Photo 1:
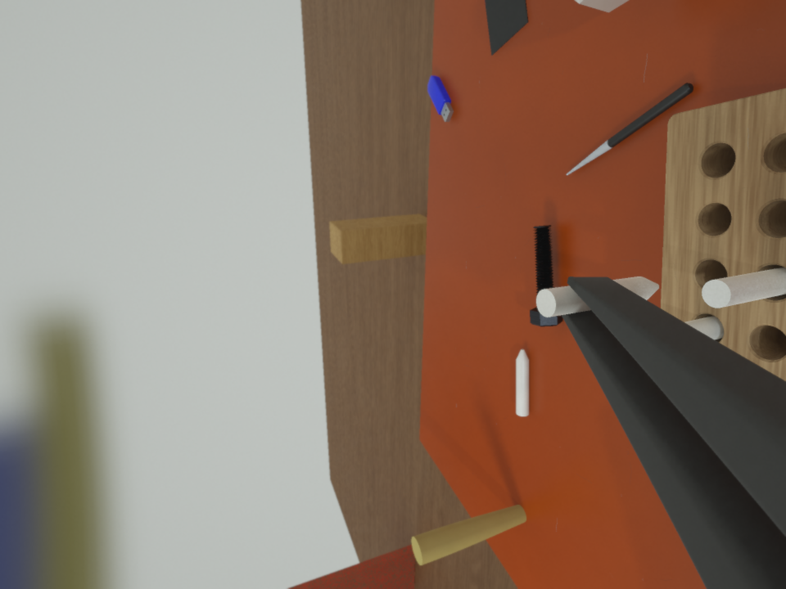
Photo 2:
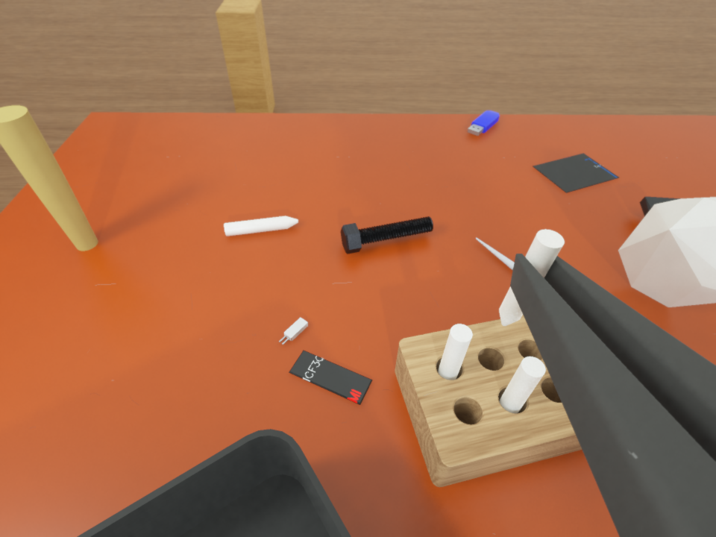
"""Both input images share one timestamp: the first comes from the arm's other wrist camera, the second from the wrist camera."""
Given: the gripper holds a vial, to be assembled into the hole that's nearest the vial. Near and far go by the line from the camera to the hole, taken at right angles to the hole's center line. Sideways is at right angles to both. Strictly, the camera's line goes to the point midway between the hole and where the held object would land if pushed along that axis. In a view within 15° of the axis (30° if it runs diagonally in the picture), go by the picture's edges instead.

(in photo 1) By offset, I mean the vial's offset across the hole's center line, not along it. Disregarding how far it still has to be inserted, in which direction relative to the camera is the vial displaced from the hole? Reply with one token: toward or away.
away

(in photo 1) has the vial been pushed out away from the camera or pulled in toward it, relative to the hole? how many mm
pushed out away from the camera, 1.2 mm

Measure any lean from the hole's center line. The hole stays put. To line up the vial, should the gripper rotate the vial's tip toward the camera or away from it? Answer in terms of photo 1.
Rotate the tip 2° toward the camera.
